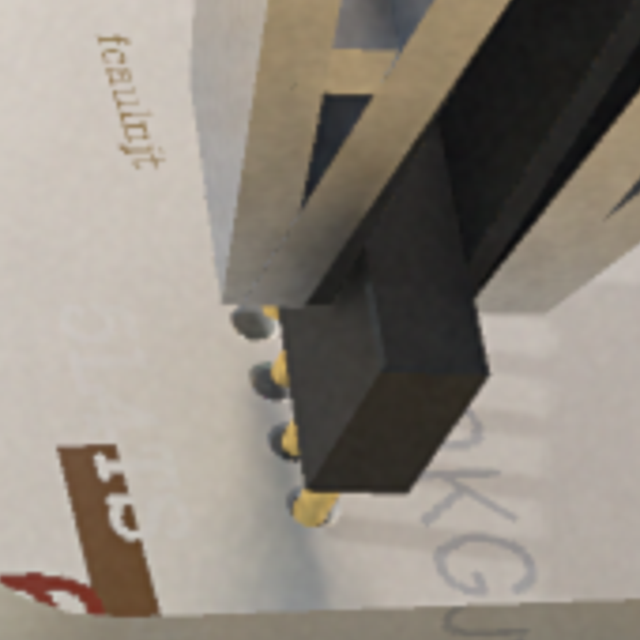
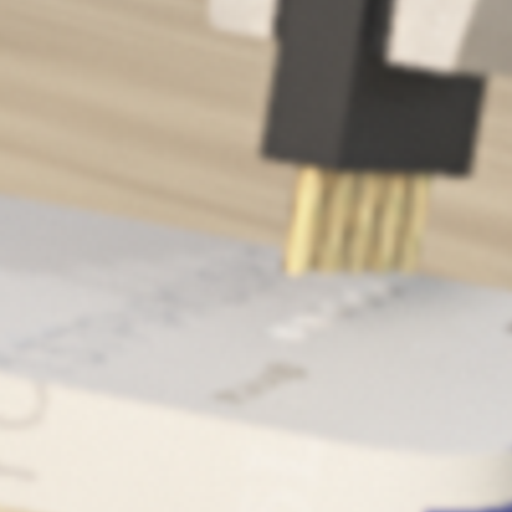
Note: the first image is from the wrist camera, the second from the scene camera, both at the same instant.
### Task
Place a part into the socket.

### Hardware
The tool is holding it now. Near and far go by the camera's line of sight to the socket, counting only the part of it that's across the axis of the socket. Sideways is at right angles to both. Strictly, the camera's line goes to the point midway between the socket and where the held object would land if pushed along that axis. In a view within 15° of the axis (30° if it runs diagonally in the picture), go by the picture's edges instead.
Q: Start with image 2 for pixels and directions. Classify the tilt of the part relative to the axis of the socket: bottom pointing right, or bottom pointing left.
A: left
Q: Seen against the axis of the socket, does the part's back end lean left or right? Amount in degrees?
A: right, 3 degrees
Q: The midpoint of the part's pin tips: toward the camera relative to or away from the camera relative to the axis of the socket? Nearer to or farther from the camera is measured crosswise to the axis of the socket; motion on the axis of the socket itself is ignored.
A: away
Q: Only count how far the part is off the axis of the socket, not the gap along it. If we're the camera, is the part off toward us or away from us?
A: away from us
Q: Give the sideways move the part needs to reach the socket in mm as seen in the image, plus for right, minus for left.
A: -0.7 mm
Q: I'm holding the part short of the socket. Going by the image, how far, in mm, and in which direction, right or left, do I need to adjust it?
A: 0.7 mm, left
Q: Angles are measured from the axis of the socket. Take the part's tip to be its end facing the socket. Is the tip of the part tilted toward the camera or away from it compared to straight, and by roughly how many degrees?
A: Toward the camera, 8°
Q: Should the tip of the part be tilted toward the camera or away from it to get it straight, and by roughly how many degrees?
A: Away from the camera, 8°
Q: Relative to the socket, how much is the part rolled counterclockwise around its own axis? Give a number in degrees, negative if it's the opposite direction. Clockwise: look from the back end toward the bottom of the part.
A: -4
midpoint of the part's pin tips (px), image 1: (287, 373)
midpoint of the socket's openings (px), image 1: (274, 381)
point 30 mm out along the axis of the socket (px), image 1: (414, 42)
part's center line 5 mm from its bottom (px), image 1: (311, 331)
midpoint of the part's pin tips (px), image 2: (350, 272)
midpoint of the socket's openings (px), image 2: (335, 311)
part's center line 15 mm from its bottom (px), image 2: (384, 70)
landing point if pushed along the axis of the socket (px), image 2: (345, 308)
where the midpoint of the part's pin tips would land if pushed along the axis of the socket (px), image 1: (276, 400)
